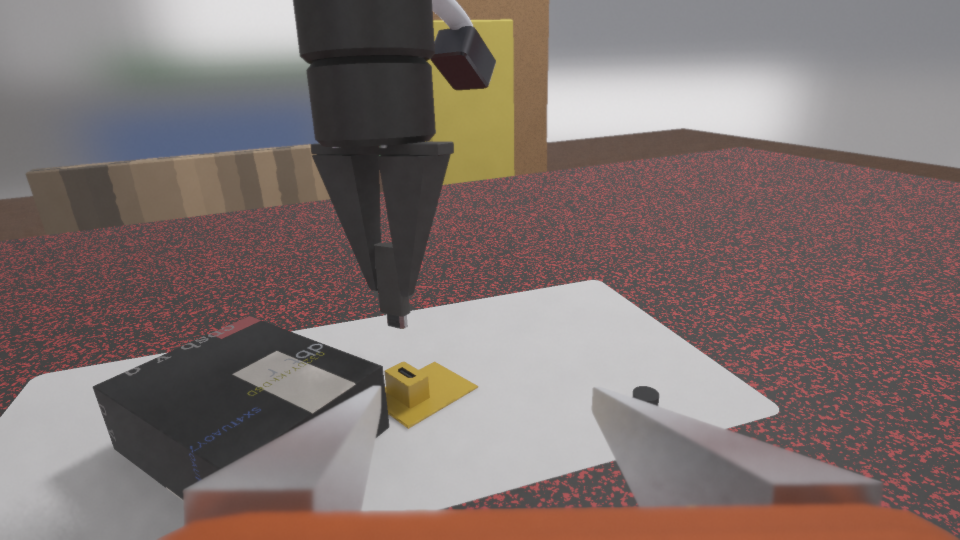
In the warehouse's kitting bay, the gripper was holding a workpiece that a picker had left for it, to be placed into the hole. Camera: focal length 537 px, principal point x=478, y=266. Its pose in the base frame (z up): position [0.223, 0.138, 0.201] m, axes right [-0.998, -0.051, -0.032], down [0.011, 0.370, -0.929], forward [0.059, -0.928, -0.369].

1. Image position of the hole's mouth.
x=406, y=373

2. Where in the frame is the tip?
x=396, y=326

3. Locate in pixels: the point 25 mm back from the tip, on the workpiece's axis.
x=392, y=287

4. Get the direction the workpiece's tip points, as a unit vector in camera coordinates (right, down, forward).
[0.04, 0.96, 0.28]

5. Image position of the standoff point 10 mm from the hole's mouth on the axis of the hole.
x=404, y=359

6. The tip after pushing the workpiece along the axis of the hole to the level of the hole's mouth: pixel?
x=400, y=370

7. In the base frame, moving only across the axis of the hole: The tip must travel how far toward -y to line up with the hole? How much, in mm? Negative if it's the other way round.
-2.3

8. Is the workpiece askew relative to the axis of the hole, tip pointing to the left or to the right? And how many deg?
0°

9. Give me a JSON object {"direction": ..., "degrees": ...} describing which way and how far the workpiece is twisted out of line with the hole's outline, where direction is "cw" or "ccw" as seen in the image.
{"direction": "ccw", "degrees": 13}

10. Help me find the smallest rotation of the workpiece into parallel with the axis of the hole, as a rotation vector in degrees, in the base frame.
[-5, -1, 0]

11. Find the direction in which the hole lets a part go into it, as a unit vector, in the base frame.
[0.00, 0.00, -1.00]

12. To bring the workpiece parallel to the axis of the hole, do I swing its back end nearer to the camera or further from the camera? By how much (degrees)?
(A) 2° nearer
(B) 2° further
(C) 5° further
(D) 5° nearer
D

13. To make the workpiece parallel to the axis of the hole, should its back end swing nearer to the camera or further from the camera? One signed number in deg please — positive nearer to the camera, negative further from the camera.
5

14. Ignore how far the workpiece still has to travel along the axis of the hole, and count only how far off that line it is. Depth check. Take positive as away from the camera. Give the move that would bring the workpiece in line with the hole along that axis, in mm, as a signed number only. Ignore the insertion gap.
-3.0

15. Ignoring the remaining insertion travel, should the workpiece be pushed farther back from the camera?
No.
